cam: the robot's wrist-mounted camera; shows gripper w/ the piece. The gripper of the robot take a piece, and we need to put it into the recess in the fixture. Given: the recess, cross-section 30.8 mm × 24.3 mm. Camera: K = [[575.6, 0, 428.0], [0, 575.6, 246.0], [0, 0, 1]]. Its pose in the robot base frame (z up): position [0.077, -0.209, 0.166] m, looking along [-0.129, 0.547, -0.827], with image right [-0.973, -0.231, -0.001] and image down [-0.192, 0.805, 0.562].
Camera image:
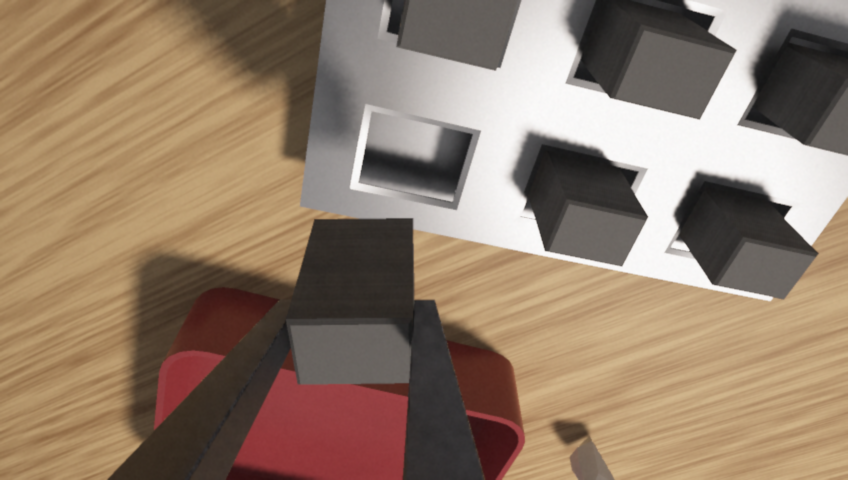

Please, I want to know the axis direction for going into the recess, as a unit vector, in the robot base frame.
[0.00, 0.00, -1.00]
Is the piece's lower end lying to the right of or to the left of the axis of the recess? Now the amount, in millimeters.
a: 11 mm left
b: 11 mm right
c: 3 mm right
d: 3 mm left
a
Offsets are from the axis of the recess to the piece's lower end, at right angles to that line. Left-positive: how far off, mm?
11 mm
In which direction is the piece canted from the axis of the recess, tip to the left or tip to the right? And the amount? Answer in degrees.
left, 1.1°
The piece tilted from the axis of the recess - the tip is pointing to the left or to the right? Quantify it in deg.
left, 1.1°
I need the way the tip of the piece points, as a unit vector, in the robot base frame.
[0.02, 0.02, -1.00]
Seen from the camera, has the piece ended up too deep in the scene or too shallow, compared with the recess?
Too deep
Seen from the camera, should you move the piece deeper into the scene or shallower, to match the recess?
Shallower
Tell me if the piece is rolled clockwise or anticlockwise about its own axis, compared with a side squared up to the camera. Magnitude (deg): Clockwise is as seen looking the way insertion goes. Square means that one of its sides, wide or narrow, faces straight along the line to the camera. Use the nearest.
anticlockwise, 9.4°
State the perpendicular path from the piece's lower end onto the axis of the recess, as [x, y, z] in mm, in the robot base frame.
[-9.8, -8.8, 0.0]
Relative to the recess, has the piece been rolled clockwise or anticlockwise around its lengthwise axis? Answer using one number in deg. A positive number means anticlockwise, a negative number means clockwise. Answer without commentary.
13.4
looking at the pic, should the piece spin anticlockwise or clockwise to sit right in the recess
clockwise
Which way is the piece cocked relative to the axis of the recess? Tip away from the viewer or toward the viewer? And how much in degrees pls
away, 0.8°
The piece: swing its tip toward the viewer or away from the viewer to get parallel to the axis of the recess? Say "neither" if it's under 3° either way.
neither
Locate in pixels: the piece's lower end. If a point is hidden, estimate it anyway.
[366, 246]
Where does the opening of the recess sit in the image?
[413, 160]
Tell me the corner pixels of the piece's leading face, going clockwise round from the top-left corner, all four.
[318, 220], [409, 219], [410, 271], [325, 272]
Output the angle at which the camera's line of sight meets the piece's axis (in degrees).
33.8°
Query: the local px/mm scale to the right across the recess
3.3
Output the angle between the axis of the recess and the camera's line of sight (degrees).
25.7°
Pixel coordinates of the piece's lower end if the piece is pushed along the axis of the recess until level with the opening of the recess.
[377, 178]
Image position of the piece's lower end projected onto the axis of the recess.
[410, 226]
